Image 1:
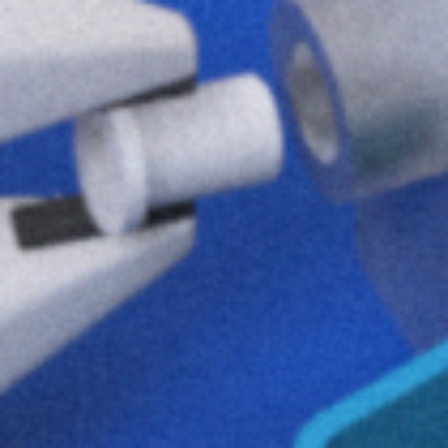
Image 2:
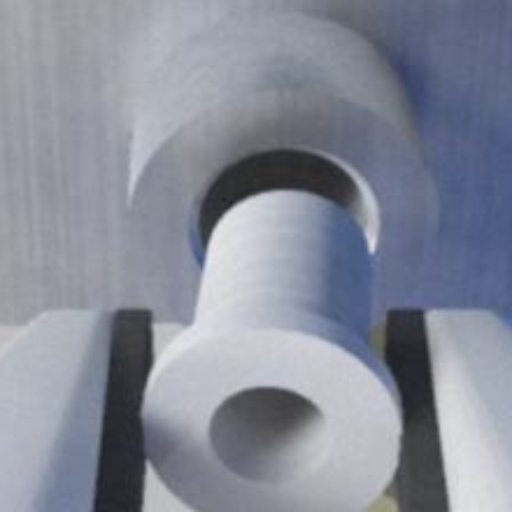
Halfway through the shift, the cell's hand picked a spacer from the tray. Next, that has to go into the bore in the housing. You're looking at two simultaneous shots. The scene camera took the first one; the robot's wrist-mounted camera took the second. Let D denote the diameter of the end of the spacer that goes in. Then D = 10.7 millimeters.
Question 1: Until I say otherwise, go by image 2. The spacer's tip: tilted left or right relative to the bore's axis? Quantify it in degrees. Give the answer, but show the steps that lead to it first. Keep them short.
Tip at [290, 261]
10 mm back along its center line: [279, 356]
If it were straight, that would be at [301, 357]
The difference has a component of 21.7 px left
At about 16.91 px/mm, that's 21.7 / 16.91 = 1.3 mm
Its back end leans asin(1.3 / 10) = 7° that way, so its tip points right
=> Right, 7°

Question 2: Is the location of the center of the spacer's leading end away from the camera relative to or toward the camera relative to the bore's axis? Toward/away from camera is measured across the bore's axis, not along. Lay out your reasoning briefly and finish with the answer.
Image 2: tip at [290, 261], bore at [283, 228]
Image 1: tip at [259, 127], bore at [310, 100]
Let g be the gap along the axis, d the offset away from image 2's camera, and s the offset to the right in image 2
s ≈ 0.2 mm
In image 2 it looks 2.2 mm out along the axis: 0.55 g + 0.83 d = 2.2
In image 1 it looks 5.6 mm out along the axis: 0.96 g + 0.22 d + 0.18 s = 5.6
Solving: g = 6.1 mm, d = -1.4 mm
=> Toward
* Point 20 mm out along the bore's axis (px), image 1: [124, 159]
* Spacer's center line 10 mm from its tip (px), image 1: [166, 147]
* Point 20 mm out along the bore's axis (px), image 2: [305, 420]
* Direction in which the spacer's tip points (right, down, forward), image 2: [0.08, -0.44, 0.90]
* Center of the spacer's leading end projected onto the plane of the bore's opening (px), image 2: [284, 209]
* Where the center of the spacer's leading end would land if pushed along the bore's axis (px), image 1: [316, 110]

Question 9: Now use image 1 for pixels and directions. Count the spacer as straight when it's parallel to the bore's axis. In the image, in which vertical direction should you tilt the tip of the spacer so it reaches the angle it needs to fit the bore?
Up

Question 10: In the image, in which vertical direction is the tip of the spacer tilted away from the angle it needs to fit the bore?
Down
